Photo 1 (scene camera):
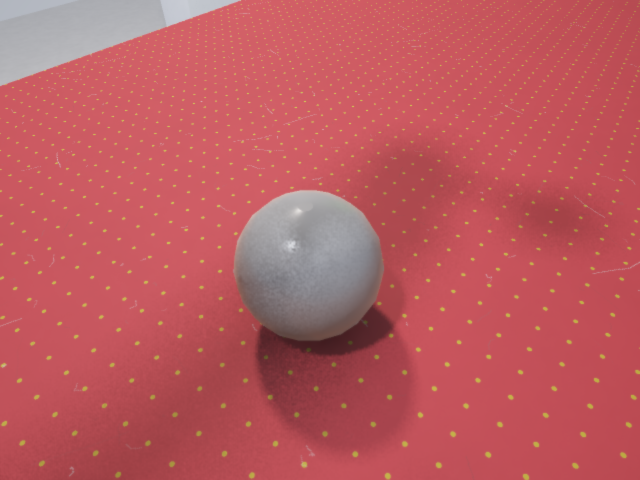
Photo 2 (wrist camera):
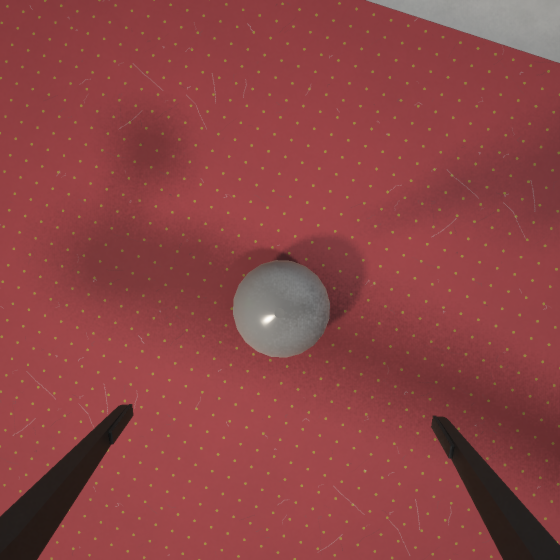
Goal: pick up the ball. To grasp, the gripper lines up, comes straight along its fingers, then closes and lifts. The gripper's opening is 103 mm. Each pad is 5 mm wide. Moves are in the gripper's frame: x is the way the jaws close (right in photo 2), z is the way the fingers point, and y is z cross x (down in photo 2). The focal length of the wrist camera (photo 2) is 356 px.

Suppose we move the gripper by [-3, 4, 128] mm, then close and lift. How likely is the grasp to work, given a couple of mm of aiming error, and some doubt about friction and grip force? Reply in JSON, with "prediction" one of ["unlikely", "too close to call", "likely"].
{"prediction": "too close to call"}
